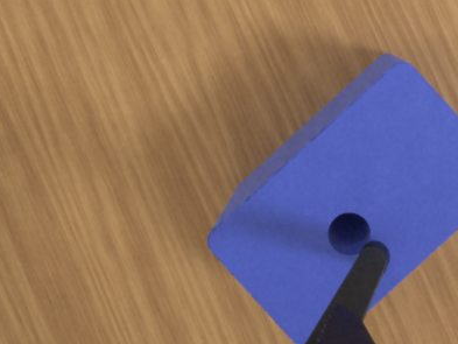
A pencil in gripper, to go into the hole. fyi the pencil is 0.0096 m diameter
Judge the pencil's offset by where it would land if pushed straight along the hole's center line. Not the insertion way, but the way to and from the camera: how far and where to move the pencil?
7.5 mm closer to the camera
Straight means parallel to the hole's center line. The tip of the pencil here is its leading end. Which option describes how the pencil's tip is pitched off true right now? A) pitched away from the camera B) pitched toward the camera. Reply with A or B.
A
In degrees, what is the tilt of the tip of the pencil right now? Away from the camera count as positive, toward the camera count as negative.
+10°
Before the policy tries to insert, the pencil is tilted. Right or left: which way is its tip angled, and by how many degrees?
Right, 13 degrees
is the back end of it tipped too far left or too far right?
left
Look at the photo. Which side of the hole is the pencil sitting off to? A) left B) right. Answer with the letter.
B
